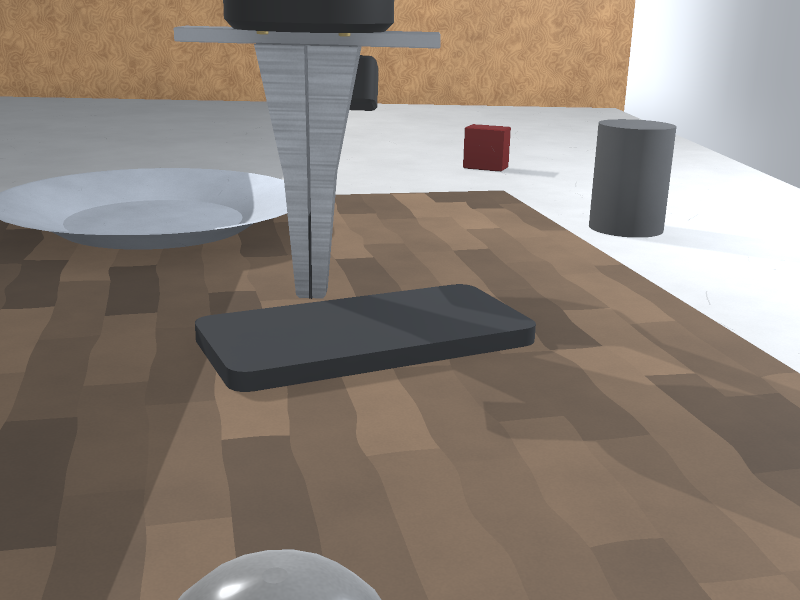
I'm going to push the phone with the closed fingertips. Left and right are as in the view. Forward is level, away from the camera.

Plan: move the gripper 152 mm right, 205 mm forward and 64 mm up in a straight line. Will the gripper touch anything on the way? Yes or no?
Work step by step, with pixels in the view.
Path of the gripper's tip: (311, 295) to (565, 114)
Height above the table: 4 mm to 68 mm
Nothing is in the way.
Answer: No
